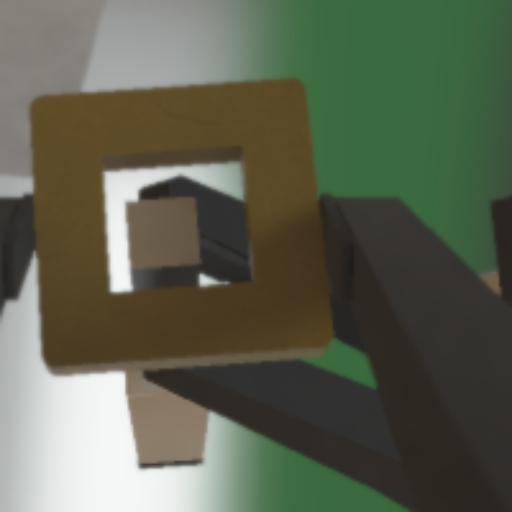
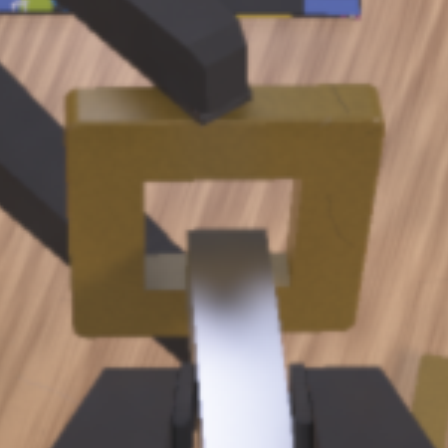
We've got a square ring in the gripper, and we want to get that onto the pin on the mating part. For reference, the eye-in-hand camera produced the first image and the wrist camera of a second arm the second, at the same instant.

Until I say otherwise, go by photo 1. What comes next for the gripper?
It's lined up and straight, so guide it straight on.
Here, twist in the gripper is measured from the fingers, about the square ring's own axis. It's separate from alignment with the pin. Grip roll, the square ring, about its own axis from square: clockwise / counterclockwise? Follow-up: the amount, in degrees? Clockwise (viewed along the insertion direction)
Counterclockwise, 4 degrees
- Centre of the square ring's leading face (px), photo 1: (177, 232)
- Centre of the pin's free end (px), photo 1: (162, 232)
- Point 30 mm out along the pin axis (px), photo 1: (159, 127)
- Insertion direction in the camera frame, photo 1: [0.00, 0.31, 0.95]
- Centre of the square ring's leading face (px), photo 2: (220, 236)
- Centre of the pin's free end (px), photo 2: (225, 256)
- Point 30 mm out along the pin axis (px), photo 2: (205, 58)
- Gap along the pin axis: 1.1 mm
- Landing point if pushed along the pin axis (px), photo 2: (221, 245)
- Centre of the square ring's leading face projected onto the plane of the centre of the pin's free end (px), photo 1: (177, 235)
